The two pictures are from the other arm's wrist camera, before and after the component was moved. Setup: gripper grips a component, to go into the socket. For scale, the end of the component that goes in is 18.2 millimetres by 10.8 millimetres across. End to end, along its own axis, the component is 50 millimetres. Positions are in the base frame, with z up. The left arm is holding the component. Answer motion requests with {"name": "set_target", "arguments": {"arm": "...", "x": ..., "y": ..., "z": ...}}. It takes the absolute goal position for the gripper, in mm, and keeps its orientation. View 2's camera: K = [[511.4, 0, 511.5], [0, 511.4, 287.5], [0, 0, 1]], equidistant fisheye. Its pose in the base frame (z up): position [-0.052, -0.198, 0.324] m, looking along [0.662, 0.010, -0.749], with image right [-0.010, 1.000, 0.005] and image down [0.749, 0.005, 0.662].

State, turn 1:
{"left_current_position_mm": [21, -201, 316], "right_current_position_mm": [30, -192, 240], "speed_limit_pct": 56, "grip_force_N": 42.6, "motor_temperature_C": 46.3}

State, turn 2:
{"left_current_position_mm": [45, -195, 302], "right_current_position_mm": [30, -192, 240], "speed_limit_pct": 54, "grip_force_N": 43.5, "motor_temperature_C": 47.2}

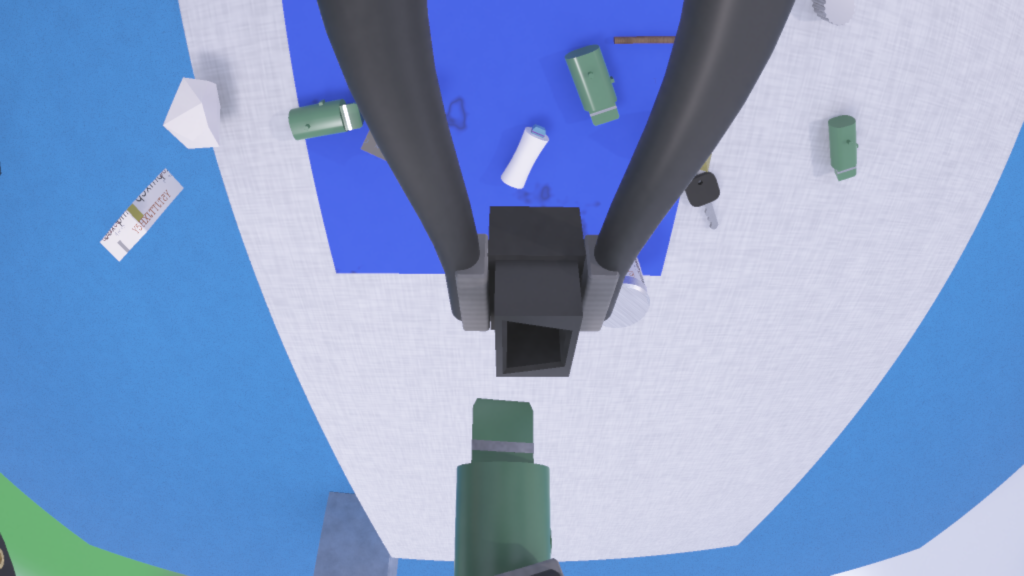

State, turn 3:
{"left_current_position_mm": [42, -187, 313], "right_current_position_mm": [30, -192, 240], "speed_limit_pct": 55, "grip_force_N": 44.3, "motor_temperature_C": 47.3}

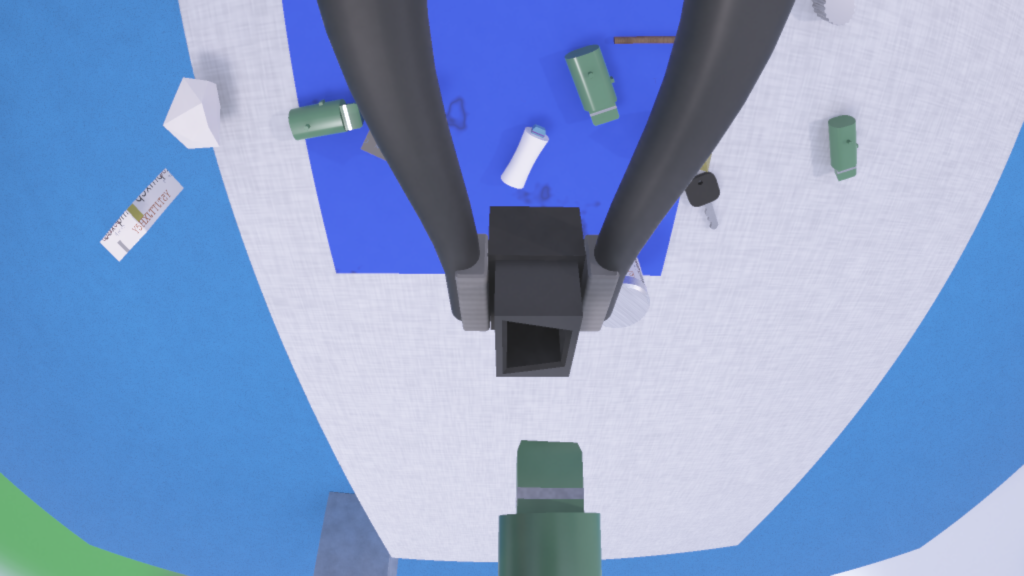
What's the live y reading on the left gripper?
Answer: -187 mm
